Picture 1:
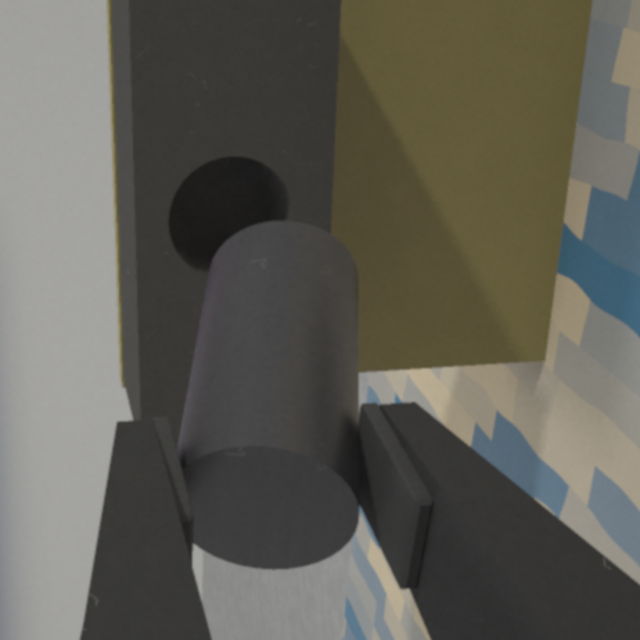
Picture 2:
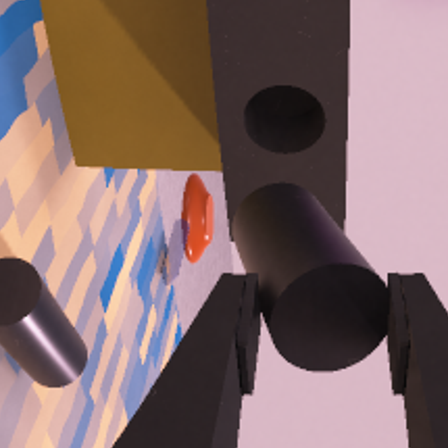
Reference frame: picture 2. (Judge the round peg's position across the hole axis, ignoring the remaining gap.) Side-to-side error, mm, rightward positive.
0.7 mm
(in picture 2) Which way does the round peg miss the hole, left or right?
right
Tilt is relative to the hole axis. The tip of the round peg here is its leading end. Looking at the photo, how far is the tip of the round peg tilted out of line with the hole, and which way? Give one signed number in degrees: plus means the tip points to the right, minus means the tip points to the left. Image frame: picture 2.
-13°
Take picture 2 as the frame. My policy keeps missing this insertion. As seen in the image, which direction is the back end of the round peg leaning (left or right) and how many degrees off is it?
Right, 13 degrees
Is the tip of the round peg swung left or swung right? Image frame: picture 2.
It's swung left.
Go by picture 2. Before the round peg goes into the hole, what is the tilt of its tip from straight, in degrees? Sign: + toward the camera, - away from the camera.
-22°
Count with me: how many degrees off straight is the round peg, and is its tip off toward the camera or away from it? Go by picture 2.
22 degrees, away from the camera.
